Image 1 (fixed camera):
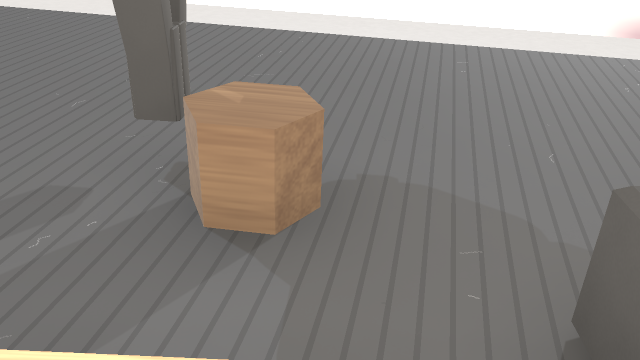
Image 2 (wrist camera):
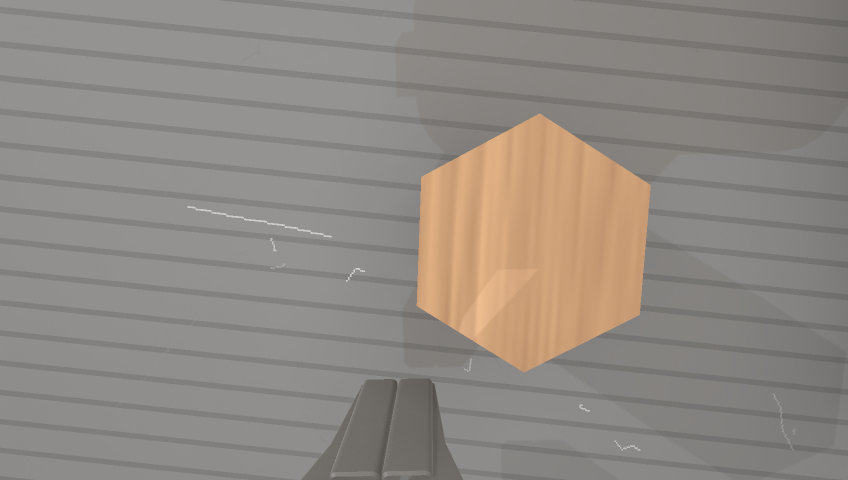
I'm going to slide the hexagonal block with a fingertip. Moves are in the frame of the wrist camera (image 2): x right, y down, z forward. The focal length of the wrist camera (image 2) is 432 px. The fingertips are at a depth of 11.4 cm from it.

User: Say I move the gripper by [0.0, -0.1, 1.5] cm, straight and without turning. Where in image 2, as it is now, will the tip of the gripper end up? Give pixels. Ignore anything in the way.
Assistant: [402, 390]

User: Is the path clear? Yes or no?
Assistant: Yes
